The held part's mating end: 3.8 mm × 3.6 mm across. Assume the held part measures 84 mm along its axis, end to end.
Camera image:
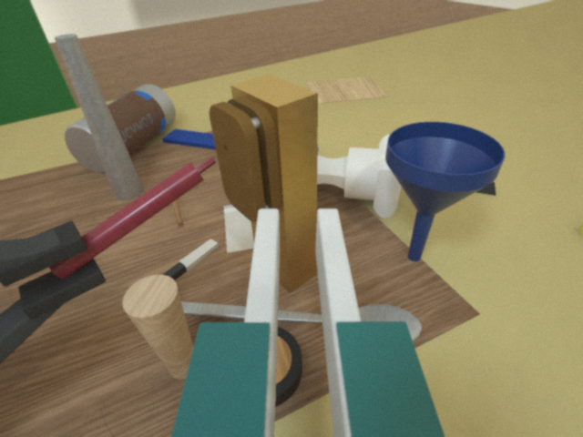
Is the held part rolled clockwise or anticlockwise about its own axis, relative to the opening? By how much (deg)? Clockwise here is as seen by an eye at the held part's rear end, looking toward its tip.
Unclear from this view: somewhere between 40° clockwise and 18° anticlockwise. I'd look again from closer, or from another side.
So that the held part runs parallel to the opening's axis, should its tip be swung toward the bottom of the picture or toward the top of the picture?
down
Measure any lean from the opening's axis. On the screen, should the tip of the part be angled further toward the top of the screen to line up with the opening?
No
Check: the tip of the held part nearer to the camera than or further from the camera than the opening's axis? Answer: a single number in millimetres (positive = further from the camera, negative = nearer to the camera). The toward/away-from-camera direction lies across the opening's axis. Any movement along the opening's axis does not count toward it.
0.9
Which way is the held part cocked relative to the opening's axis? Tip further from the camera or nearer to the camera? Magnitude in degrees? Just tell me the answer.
nearer, 13°
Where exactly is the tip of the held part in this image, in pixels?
[213, 159]
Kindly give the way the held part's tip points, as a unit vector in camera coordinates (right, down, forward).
[0.78, -0.60, 0.19]
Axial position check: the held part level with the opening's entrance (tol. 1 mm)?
no
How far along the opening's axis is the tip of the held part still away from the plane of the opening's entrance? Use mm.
7.5 mm
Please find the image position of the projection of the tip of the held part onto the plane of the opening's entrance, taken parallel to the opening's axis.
[227, 154]
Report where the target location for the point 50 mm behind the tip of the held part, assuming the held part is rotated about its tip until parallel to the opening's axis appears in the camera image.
[108, 200]
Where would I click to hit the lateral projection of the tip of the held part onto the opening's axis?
[212, 154]
